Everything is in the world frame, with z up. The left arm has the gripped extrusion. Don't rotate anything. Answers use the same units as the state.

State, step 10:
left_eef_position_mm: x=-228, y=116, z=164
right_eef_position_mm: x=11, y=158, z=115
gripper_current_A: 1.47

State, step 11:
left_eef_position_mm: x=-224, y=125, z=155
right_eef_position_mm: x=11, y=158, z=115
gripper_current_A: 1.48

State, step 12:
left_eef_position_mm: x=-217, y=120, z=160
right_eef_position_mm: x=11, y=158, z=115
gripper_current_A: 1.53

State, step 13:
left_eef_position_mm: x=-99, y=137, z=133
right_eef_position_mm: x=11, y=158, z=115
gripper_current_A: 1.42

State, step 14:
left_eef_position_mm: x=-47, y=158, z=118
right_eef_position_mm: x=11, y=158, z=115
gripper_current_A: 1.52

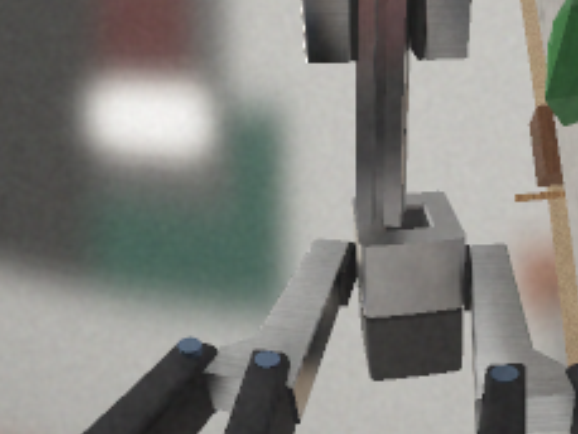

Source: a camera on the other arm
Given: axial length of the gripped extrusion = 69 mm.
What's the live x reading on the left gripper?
-47 mm
